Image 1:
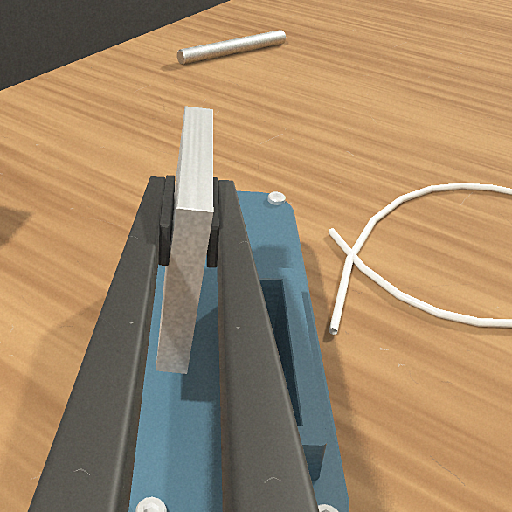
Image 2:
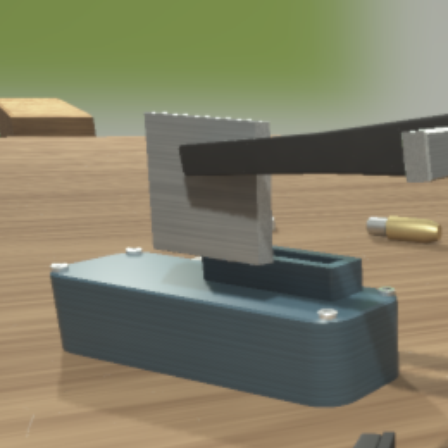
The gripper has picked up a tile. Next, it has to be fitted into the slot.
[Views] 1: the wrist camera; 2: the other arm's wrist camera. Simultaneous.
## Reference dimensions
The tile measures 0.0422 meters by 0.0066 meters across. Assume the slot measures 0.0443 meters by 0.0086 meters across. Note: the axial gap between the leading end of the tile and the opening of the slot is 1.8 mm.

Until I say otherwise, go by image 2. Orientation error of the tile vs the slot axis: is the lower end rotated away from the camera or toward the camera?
toward
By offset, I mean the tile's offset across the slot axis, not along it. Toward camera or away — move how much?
11 mm away from the camera.
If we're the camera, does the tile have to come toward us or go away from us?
away from us
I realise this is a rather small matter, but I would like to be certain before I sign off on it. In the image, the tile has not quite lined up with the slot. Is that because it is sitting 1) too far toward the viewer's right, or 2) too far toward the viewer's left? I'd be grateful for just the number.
2
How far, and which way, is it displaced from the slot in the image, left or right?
21 mm left
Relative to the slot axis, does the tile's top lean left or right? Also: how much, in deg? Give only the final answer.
3° right
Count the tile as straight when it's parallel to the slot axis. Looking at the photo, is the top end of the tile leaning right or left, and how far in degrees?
Right, 3°
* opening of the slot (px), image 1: [271, 341]
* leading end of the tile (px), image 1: [175, 304]
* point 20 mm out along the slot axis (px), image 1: [280, 272]
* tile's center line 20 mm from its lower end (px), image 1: [185, 235]
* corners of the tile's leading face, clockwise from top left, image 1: [167, 248], [191, 250], [186, 374], [155, 371]
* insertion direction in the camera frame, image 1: [-0.05, 0.86, 0.51]
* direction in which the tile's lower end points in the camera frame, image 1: [-0.12, 0.85, 0.51]
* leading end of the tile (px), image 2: [212, 256]
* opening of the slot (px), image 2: [280, 253]
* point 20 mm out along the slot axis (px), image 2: [276, 191]
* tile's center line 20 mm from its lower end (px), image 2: [209, 190]
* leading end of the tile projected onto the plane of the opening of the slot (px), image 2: [212, 261]
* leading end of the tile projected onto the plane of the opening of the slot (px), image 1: [175, 309]
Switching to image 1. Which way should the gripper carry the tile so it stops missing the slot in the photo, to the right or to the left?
It should carry it to the right.
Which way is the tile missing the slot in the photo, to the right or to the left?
It's missing it to the left.
